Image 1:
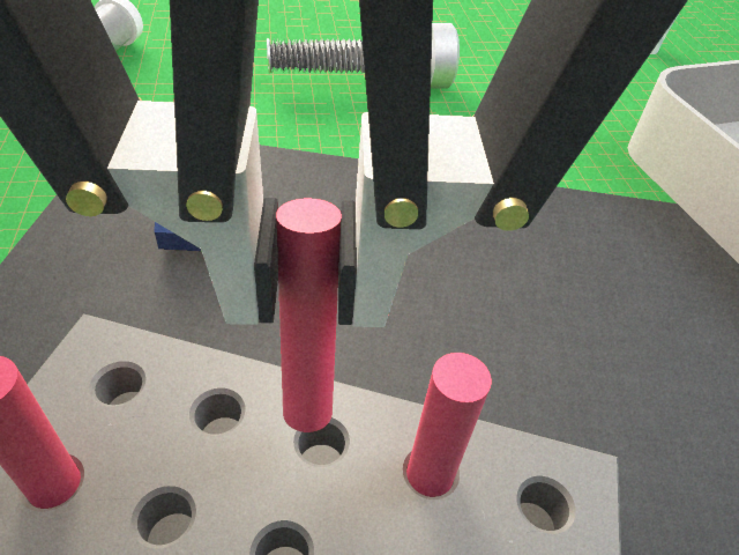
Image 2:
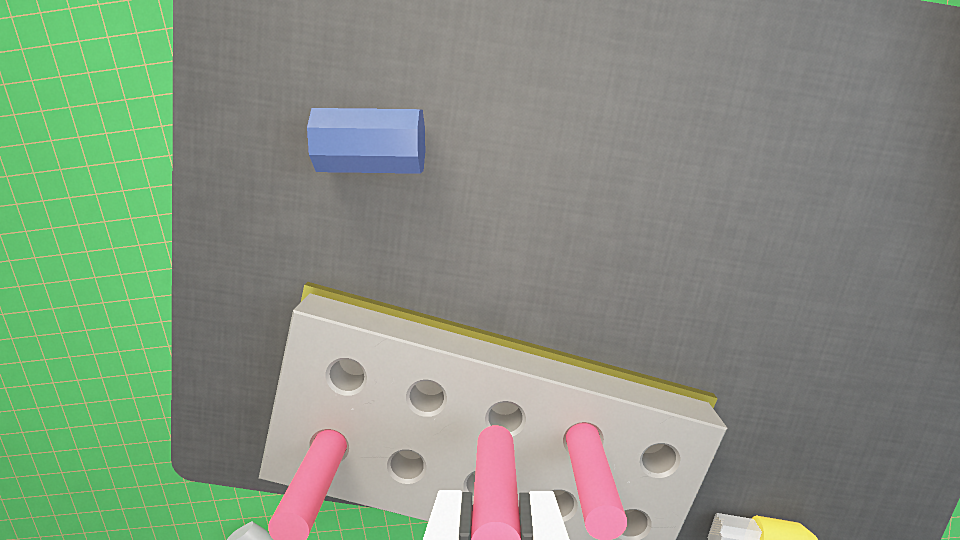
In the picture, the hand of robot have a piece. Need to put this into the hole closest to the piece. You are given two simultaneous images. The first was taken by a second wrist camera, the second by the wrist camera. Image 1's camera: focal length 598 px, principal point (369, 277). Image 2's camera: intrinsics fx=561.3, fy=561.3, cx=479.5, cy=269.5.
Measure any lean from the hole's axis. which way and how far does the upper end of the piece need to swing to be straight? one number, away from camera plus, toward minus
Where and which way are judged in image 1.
-9°
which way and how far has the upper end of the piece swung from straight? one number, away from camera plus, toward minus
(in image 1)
+9°
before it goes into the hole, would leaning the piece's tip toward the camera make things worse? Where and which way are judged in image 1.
yes
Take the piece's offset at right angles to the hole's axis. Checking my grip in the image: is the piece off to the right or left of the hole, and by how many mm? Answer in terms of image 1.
Left, 3 mm
